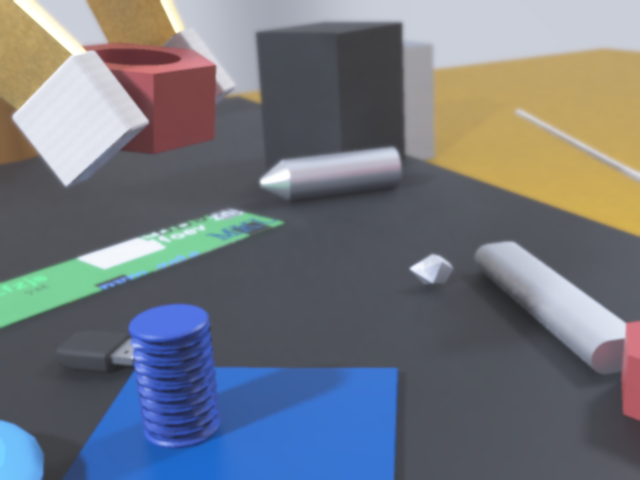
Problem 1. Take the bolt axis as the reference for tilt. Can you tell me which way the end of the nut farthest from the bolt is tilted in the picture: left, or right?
Right

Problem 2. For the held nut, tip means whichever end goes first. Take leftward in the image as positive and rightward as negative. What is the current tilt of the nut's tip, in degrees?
7°

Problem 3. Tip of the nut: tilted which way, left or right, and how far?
7° to the left

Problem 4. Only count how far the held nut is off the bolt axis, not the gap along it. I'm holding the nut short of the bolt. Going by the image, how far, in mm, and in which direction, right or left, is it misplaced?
2.7 mm, left

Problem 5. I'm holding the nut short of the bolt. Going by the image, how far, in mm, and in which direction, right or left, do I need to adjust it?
2.7 mm, right

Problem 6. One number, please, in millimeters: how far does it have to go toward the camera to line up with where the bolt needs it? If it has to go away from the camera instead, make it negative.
+4.8 mm

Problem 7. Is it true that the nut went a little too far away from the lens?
Yes

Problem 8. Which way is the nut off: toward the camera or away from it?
Away from the camera, 4.8 mm.

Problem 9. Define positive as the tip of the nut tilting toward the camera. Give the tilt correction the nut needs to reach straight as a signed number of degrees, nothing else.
5
